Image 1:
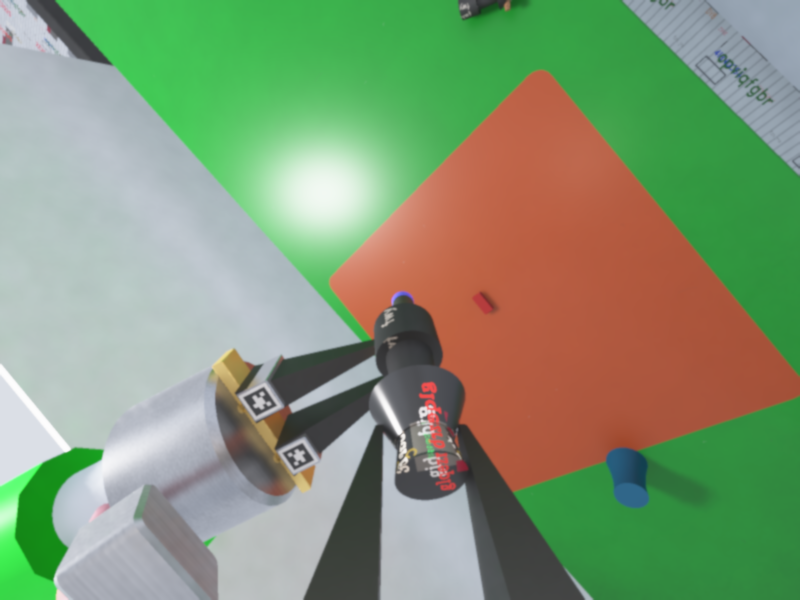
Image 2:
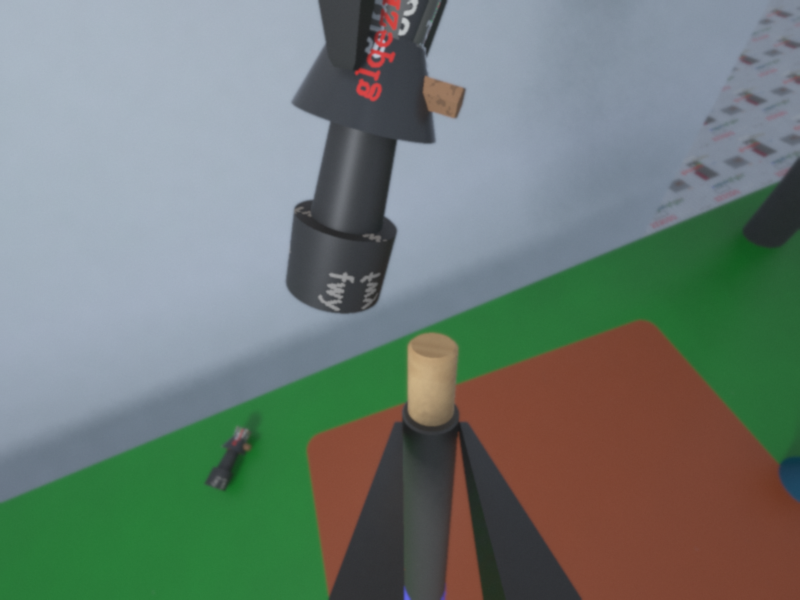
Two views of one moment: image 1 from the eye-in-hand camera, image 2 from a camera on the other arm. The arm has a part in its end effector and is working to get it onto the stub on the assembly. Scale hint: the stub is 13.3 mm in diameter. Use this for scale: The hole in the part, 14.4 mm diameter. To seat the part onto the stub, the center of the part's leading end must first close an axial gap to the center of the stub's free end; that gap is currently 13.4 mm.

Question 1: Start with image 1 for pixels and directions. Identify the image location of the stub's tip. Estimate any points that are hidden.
(412, 373)
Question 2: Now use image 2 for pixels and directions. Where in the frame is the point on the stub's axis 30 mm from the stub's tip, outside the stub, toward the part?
(436, 235)
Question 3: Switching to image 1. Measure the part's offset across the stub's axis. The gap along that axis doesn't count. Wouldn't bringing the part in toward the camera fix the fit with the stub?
No
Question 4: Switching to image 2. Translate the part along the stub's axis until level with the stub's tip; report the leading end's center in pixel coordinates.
(338, 329)
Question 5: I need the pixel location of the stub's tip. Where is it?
(432, 344)
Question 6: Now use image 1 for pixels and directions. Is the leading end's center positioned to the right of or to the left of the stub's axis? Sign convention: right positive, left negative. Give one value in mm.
-1.2
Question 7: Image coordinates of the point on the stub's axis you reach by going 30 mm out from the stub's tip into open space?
(417, 408)
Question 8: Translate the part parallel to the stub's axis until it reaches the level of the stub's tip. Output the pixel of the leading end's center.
(402, 318)
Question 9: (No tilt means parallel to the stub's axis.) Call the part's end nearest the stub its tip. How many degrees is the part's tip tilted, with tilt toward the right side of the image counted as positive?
-2.0°
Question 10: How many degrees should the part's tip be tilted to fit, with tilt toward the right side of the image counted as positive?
2.0°
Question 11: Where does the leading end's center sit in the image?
(403, 328)
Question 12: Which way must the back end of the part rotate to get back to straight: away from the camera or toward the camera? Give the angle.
Toward the camera, 15.6°
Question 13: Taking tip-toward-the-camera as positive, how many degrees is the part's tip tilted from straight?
15.6 degrees
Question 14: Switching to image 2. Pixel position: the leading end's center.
(334, 287)
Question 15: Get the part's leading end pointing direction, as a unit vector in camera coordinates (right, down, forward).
[-0.25, 0.83, 0.50]
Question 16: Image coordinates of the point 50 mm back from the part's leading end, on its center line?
(375, 75)
